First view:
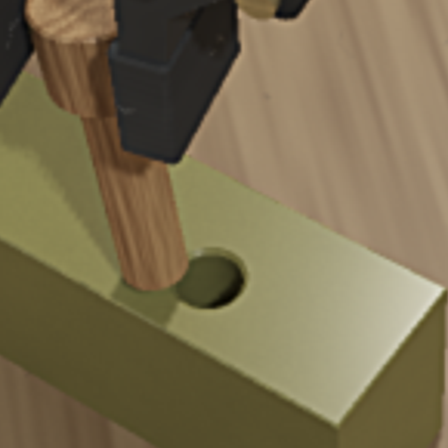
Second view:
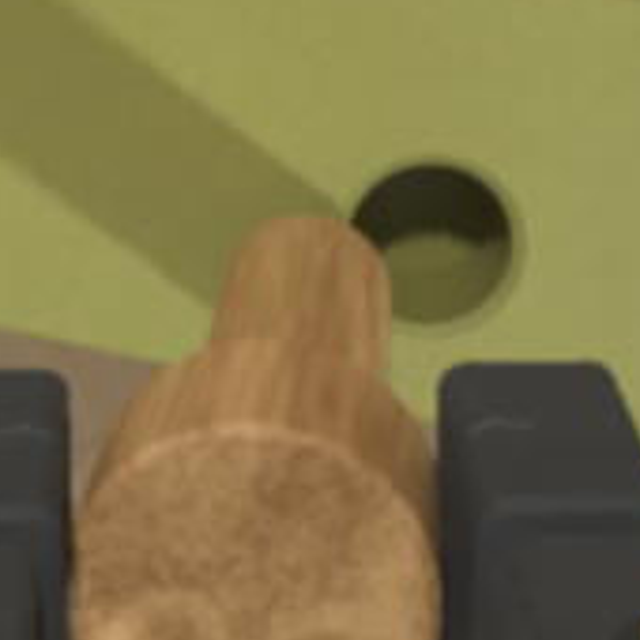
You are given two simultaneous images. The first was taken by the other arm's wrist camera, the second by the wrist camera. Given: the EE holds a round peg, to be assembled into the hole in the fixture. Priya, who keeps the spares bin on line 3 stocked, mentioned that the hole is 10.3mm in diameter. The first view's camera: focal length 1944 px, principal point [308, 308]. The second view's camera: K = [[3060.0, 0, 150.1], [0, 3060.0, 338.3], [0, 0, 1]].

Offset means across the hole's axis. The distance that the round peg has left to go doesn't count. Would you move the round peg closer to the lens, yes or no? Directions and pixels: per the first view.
Yes

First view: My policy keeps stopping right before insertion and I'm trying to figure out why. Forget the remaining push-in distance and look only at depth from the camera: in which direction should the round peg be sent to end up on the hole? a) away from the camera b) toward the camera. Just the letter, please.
b

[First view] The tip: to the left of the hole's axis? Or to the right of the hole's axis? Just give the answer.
Left

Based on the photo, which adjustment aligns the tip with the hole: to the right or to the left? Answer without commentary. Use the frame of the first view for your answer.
Right

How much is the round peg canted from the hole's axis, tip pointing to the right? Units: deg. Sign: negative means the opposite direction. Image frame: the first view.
2.8

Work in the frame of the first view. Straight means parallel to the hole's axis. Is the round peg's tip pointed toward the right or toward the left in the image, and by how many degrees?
Toward the right, 2.8°

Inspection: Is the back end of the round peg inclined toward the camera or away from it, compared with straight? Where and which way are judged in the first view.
The back end is inclined 3.7° away from the camera.
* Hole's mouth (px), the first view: [208, 278]
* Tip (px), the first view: [154, 264]
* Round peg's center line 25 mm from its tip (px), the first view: [126, 147]
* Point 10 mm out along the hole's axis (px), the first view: [203, 237]
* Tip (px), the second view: [306, 295]
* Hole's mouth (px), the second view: [429, 248]
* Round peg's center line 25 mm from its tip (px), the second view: [283, 418]
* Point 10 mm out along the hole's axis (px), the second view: [440, 295]
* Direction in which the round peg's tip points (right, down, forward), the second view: [0.10, -0.27, 0.96]
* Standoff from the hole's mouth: 3 mm
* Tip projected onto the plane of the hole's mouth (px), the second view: [305, 282]
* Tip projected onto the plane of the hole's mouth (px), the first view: [156, 275]

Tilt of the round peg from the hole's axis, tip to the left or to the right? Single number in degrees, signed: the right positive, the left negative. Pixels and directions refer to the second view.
3.9

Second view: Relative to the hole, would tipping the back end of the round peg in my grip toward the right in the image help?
Yes

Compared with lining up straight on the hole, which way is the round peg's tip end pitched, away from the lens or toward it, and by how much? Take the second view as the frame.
Away from the lens, 2.4°

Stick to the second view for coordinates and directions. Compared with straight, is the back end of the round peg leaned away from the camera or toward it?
Toward the camera
